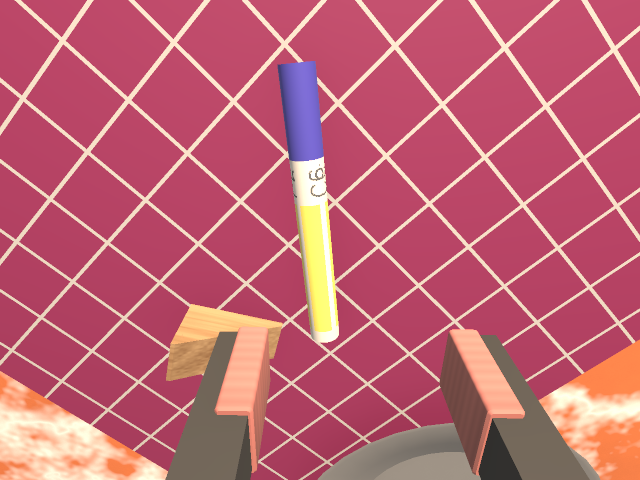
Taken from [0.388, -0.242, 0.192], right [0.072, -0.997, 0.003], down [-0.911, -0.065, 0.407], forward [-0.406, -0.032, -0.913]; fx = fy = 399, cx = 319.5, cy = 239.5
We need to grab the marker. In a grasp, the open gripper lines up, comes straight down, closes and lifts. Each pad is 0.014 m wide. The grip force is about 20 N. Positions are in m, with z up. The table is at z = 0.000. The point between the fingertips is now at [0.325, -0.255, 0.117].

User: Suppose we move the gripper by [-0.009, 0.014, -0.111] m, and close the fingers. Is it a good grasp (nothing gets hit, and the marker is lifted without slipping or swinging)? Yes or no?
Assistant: Yes

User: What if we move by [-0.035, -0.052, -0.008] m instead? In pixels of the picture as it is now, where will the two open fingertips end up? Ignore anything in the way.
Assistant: [448, 439] and [586, 441]

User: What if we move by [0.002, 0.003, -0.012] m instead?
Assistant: [265, 316] and [421, 318]

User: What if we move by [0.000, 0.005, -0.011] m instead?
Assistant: [255, 325] and [411, 327]

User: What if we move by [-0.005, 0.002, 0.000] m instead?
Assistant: [262, 371] and [432, 373]

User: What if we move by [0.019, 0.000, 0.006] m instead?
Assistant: [265, 301] and [466, 304]

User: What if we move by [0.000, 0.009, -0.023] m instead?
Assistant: [246, 299] and [389, 301]

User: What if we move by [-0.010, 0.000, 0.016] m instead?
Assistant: [260, 443] and [455, 445]
